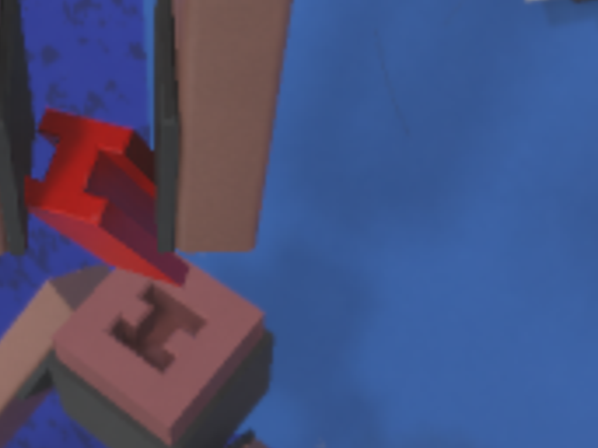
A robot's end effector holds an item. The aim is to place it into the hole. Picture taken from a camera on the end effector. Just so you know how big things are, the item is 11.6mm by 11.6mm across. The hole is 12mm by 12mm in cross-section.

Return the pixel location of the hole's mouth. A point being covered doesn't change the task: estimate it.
(157, 325)
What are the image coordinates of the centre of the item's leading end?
(160, 238)
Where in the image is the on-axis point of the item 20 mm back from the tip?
(111, 198)
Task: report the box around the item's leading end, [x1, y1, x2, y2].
[113, 192, 207, 287]
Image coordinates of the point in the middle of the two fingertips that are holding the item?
(93, 187)
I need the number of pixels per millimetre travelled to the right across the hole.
5.8
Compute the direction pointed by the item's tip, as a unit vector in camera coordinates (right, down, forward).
[0.32, 0.30, 0.90]
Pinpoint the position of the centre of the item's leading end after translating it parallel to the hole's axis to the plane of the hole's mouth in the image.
(170, 338)
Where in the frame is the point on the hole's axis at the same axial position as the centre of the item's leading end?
(145, 223)
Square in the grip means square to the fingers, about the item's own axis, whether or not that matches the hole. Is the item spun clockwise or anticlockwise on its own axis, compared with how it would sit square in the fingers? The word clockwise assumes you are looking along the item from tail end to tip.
clockwise
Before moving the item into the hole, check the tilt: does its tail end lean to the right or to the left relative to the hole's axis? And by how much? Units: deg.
16° left
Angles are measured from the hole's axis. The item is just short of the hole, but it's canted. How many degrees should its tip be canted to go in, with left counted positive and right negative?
+16°
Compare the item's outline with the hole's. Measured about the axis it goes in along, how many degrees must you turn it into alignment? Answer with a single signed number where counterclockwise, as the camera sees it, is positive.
-16 degrees
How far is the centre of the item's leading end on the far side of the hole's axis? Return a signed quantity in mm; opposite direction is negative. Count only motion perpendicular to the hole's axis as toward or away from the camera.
-2.7
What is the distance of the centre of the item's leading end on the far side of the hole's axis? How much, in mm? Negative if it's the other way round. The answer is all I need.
-2.7
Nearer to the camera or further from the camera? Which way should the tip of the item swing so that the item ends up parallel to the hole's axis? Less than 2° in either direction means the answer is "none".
nearer
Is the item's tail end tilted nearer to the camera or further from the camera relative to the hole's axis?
nearer
